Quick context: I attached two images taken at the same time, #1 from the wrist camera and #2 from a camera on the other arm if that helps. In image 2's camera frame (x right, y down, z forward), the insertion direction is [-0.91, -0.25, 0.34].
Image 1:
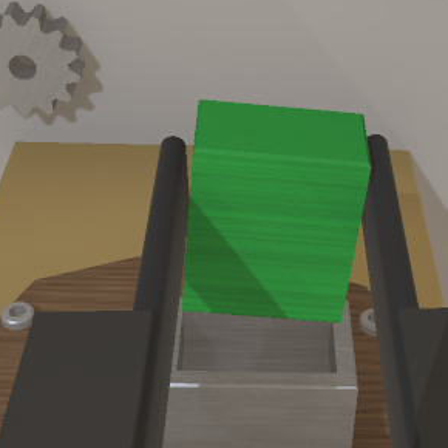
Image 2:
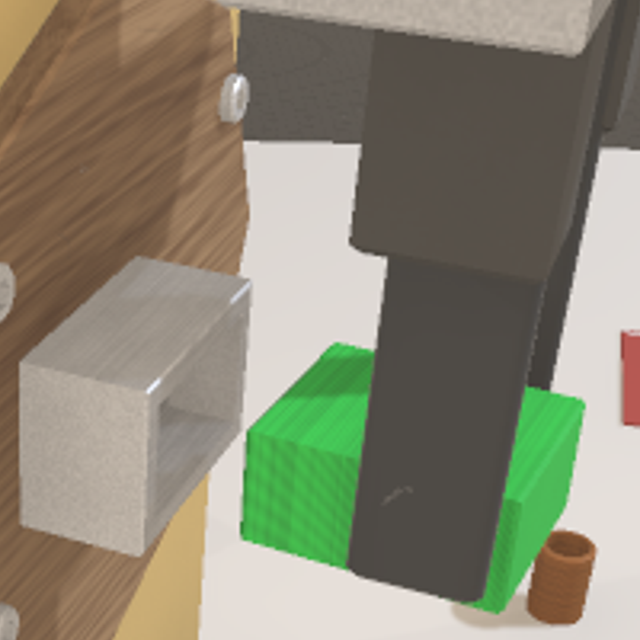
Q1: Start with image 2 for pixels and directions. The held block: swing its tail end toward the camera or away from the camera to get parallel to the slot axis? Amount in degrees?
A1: away, 4 deg
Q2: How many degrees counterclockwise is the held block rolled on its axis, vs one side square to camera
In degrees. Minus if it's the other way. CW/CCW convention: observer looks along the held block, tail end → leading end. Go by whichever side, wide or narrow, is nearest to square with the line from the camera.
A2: 31
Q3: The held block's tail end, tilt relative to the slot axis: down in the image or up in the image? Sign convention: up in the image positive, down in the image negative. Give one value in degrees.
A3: -1
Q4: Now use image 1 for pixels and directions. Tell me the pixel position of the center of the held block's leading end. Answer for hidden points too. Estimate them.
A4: [261, 289]
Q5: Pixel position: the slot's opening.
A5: [257, 339]
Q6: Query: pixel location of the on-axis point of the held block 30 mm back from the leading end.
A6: [280, 141]
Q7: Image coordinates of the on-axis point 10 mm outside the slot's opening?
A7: [258, 296]
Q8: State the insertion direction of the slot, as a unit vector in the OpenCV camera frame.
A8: [-0.03, 0.82, 0.57]
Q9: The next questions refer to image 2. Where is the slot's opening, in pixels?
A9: [199, 414]
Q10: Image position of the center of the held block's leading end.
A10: [286, 437]
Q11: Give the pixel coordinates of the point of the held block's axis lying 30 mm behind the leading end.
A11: [528, 500]
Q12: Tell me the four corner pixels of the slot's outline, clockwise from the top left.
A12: [242, 313], [234, 421], [153, 521], [159, 405]
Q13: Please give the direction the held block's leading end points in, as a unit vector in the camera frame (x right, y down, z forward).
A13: [-0.87, -0.27, 0.41]
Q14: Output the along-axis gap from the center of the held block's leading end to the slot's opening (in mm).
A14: 11.6 mm
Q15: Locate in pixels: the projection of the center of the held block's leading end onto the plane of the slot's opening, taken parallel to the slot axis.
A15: [198, 416]
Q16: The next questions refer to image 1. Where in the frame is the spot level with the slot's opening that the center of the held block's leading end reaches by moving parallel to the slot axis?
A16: [260, 339]
